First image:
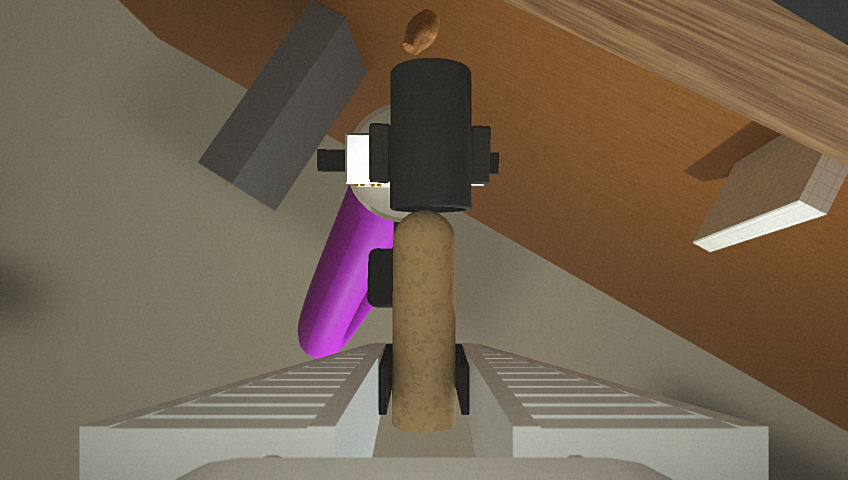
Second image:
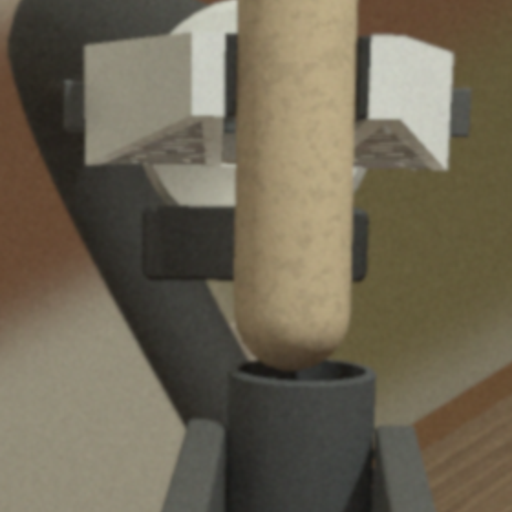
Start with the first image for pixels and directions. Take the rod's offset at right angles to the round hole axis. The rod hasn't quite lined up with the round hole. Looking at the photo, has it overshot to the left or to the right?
It has overshot to the left.

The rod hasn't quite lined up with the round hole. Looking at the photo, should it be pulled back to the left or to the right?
It should be pulled back to the right.

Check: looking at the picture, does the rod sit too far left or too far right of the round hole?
Too far left

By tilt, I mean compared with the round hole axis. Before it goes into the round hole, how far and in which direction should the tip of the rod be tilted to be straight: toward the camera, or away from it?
2° toward the camera

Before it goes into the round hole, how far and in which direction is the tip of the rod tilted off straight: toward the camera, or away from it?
2° away from the camera

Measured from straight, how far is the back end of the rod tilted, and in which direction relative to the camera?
2°, toward the camera
